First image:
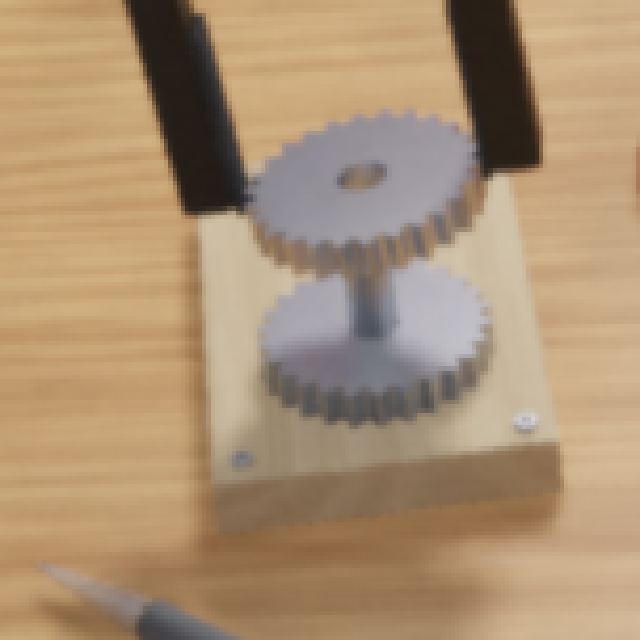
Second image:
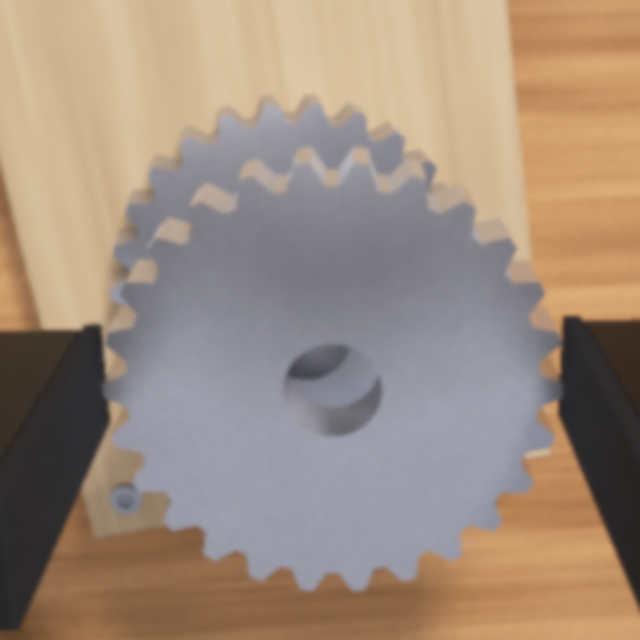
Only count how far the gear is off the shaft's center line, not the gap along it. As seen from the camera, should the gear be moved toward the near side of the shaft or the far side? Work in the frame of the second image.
near

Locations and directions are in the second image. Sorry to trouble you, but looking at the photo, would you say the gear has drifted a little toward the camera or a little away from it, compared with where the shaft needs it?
away

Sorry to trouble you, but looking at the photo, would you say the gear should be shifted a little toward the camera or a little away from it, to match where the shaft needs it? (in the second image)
toward

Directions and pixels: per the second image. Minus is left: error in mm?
2 mm

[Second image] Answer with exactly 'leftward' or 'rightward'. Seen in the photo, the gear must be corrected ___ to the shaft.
leftward

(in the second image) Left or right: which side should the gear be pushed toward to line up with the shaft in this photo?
left

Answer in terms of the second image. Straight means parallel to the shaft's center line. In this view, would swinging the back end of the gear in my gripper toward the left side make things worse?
Yes
